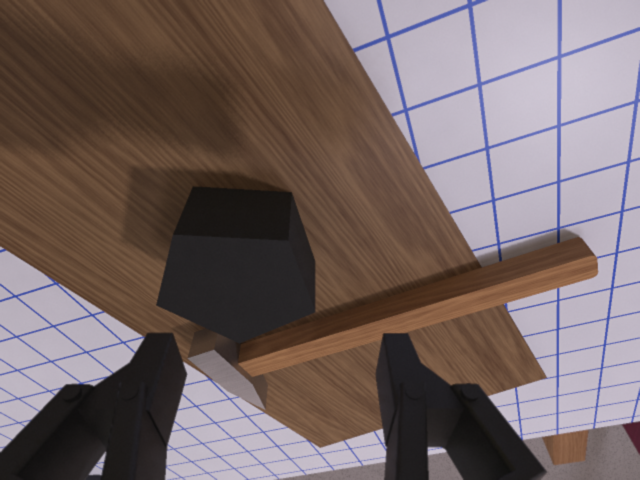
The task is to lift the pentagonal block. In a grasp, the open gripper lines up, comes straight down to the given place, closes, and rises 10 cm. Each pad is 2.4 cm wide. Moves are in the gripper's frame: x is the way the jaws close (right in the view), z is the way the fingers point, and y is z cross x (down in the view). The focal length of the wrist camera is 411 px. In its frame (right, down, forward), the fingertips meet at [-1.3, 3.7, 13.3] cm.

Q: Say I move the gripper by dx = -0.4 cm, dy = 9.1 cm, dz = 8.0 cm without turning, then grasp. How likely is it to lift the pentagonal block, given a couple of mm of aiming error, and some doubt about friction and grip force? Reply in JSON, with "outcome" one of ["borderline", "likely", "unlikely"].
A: {"outcome": "unlikely"}

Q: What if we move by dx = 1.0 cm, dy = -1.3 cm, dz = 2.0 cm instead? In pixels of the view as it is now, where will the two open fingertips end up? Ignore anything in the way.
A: [216, 282] and [403, 283]

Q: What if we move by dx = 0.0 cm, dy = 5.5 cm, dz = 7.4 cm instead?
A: [234, 296] and [351, 297]
